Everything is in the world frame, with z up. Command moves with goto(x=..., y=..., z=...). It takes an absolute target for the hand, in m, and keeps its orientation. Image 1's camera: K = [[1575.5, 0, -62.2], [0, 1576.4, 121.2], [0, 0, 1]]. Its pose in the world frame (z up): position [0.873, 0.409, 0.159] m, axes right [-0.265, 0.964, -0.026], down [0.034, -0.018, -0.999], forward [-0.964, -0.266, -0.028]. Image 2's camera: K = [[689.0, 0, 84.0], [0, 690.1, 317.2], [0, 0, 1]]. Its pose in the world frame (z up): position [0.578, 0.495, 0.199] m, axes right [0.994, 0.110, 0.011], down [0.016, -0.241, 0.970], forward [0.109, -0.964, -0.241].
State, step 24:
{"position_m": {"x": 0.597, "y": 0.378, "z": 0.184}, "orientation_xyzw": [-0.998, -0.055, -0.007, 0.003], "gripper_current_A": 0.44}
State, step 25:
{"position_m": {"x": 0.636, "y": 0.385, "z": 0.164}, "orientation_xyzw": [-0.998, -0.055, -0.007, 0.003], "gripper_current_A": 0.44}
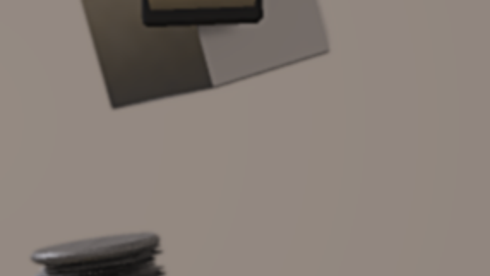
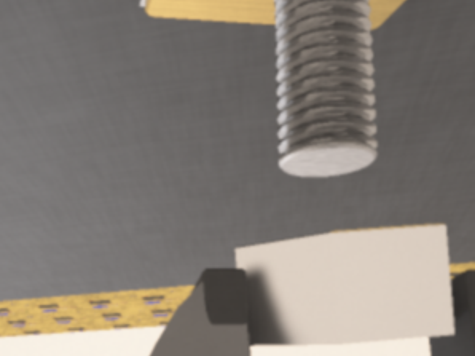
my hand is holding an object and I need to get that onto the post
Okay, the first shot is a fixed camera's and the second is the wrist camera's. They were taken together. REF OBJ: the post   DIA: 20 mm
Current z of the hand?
0.164

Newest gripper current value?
0.44 A

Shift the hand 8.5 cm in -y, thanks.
goto(x=0.636, y=0.300, z=0.164)

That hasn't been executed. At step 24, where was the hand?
{"x": 0.597, "y": 0.378, "z": 0.184}
